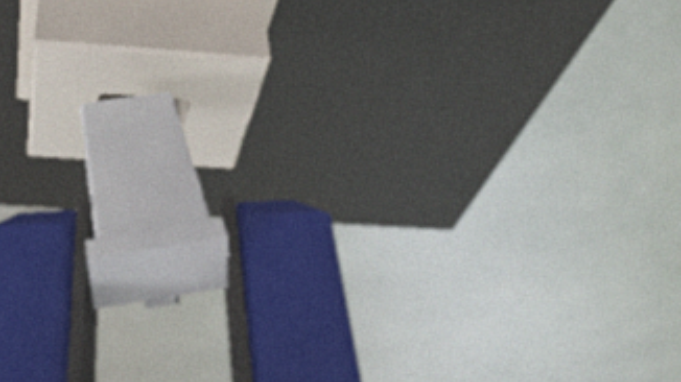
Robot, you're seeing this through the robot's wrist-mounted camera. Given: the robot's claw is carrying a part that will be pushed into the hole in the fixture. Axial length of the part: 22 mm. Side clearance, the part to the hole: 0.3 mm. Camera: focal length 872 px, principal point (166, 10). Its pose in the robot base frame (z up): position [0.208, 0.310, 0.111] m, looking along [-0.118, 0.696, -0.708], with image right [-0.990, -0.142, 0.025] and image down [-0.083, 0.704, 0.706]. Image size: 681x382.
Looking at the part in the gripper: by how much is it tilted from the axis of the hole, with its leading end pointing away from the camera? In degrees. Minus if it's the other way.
19
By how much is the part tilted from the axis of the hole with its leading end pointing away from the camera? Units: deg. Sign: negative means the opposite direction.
19
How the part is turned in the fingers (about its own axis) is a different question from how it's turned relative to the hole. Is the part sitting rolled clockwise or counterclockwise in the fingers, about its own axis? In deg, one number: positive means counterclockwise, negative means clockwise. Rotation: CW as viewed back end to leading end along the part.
1
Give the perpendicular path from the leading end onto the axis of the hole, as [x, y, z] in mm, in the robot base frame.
[-2.0, 4.4, 0.0]
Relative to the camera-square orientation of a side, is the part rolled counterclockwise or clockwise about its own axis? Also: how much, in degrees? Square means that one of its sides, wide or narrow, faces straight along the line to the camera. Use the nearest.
clockwise, 5°
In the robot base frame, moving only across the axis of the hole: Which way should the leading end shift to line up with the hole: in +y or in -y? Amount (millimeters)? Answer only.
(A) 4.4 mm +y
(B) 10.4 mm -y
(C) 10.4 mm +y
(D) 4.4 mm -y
A
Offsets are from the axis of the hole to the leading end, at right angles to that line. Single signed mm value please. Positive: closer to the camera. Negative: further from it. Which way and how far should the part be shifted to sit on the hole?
-4.6
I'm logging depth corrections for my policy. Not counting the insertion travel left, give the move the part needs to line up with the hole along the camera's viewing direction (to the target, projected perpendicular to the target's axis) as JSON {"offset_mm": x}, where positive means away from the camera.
{"offset_mm": 4.6}
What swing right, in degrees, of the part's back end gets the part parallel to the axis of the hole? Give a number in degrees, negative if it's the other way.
-7
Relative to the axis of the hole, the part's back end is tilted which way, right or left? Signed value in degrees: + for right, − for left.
7
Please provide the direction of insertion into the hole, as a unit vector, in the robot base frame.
[0.00, 0.00, -1.00]
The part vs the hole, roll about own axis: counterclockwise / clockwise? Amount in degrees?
counterclockwise, 10°
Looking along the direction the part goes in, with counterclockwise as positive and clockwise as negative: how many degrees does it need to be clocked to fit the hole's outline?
-10°
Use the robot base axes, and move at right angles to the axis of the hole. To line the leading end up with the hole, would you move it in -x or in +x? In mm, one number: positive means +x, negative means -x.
-2.0
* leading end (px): (127, 115)
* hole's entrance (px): (142, 111)
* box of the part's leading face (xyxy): [79, 89, 174, 141]
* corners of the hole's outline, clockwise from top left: (98, 92), (191, 99), (183, 129), (94, 123)
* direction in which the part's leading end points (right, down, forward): [-0.15, -0.43, 0.89]
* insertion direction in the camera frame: [-0.02, -0.71, 0.71]
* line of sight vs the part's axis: 33°
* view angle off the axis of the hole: 52°
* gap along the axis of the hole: 4.1 mm
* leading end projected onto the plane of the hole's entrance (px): (127, 83)
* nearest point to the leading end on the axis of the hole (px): (142, 143)
